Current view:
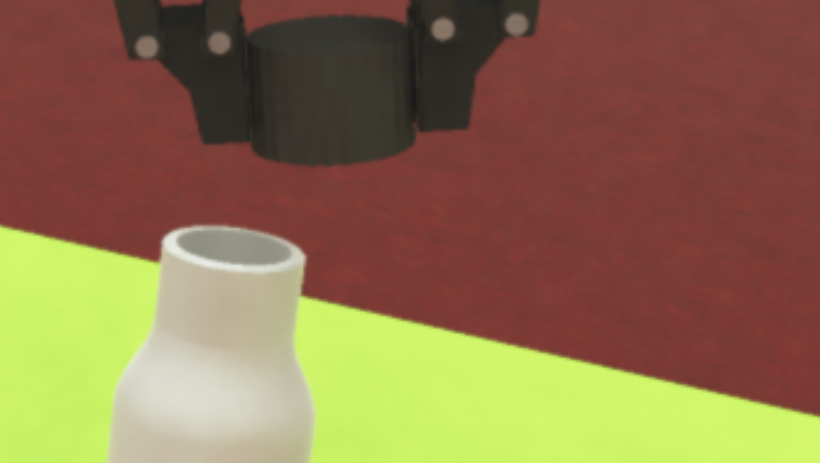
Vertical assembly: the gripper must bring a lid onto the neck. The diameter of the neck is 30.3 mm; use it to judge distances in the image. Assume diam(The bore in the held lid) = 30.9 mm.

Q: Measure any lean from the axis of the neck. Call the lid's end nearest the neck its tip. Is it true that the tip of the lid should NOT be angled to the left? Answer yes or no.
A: no
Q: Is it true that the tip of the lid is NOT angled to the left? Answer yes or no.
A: yes
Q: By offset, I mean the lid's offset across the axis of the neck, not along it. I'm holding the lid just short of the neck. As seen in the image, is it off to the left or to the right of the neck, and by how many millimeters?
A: To the right, 18.1 mm
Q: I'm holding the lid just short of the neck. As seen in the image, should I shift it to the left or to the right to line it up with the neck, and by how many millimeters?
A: To the left, 18.1 mm
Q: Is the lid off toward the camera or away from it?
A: away
